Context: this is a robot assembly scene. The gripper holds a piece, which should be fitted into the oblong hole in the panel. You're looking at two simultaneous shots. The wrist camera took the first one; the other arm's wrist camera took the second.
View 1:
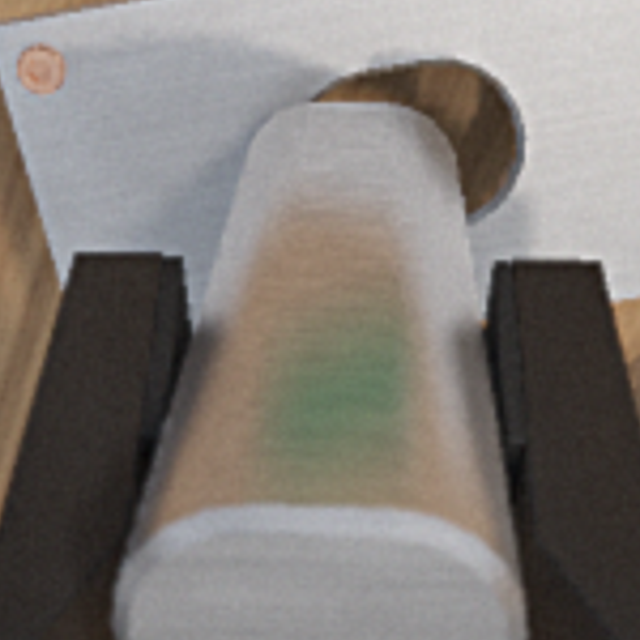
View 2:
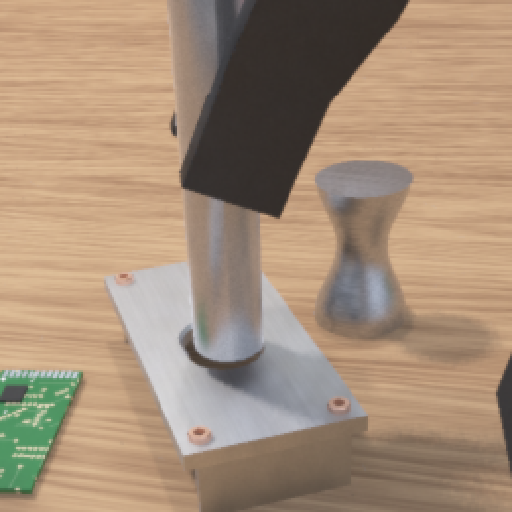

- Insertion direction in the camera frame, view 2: [0.07, 0.81, 0.58]
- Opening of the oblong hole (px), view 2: (221, 342)
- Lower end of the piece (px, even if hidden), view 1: (351, 175)
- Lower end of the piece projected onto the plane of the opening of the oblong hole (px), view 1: (351, 163)
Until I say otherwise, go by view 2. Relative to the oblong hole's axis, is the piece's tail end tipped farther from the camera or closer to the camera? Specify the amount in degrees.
1° closer
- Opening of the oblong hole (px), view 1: (407, 153)
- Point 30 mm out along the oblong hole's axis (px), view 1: (416, 238)
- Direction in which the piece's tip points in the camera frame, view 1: [0.03, -0.53, 0.85]
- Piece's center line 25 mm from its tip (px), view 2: (223, 254)
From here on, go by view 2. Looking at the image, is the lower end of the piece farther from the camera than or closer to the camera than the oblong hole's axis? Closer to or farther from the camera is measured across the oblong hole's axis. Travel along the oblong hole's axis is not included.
Closer
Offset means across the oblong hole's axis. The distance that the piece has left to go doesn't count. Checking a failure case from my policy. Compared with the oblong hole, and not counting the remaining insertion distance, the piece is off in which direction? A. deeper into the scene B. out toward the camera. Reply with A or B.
B
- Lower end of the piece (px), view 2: (227, 339)
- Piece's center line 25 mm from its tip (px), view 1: (345, 250)
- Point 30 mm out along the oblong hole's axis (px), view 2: (214, 242)
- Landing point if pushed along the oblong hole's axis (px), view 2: (228, 354)
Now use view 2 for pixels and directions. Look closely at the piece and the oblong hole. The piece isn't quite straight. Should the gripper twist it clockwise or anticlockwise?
anticlockwise
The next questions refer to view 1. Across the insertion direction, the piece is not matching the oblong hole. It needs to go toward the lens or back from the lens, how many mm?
Toward the lens, 0.9 mm.
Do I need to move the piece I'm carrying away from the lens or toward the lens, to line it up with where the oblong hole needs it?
I need to move it toward the lens.
